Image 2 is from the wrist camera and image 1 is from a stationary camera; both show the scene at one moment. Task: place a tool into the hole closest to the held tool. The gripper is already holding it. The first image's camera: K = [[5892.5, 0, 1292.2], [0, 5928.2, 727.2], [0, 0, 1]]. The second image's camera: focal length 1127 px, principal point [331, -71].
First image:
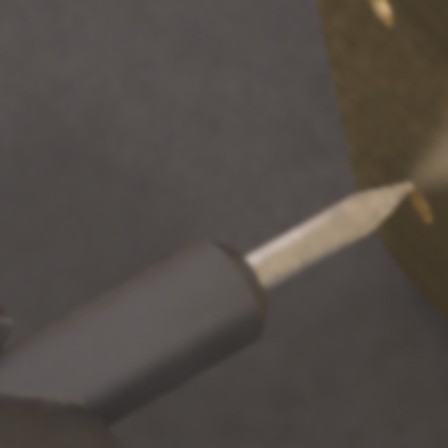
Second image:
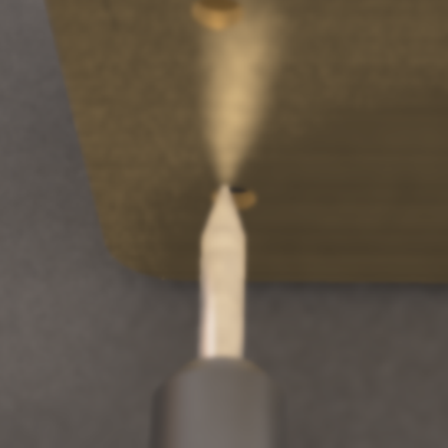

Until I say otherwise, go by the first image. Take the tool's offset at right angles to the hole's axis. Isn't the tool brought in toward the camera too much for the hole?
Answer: Yes
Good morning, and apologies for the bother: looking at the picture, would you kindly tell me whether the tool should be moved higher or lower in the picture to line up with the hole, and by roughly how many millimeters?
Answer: Lower, by 2 mm
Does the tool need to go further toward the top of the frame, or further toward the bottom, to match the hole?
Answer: Further toward the bottom
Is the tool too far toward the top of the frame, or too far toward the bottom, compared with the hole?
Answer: Too far toward the top
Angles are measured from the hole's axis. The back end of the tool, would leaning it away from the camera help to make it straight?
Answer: Yes
